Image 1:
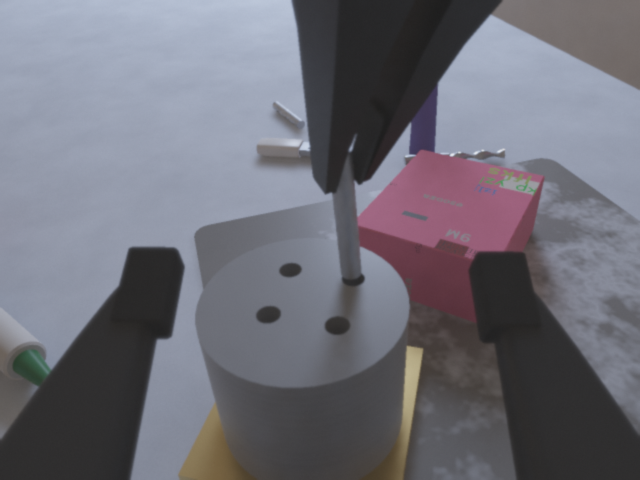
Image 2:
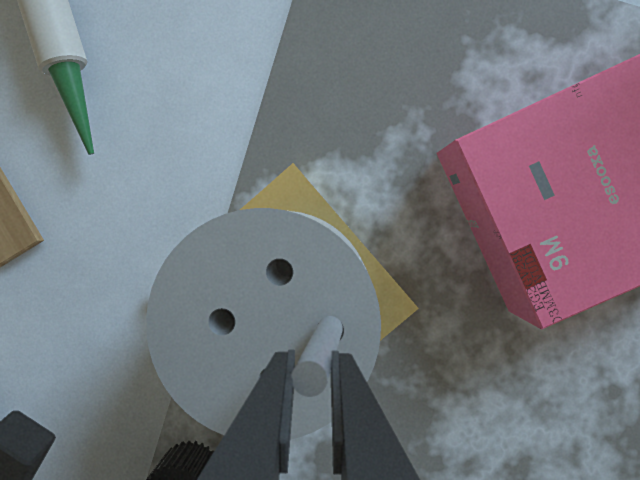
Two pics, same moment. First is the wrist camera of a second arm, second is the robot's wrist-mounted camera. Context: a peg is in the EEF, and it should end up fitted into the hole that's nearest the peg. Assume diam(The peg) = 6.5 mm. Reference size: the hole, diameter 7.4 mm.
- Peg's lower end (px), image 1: (351, 272)
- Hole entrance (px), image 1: (353, 278)
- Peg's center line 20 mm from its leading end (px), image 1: (346, 220)
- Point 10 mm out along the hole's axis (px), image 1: (352, 253)
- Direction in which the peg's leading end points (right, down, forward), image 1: [0.10, 0.78, 0.61]
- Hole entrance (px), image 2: (330, 330)
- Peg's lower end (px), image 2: (330, 328)
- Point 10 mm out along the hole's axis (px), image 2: (329, 339)
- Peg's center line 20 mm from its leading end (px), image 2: (322, 346)
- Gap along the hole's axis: 1.8 mm
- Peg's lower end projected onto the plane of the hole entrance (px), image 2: (330, 326)
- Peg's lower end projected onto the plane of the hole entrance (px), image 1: (351, 276)

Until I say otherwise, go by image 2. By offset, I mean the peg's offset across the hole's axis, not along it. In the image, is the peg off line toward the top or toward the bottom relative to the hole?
Toward the top

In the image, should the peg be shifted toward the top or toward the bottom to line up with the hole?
Toward the bottom

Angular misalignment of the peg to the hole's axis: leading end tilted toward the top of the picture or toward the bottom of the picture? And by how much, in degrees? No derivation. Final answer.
0°

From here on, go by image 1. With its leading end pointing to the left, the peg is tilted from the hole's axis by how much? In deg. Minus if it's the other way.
-3
